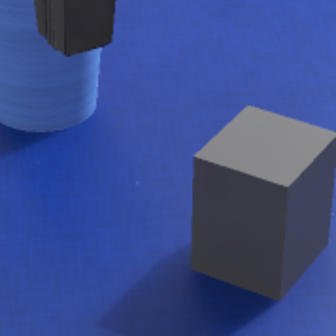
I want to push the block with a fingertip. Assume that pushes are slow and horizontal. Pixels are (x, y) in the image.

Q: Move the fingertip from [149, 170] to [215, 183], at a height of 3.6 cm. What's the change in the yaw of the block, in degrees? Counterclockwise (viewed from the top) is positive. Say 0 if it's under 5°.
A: 29
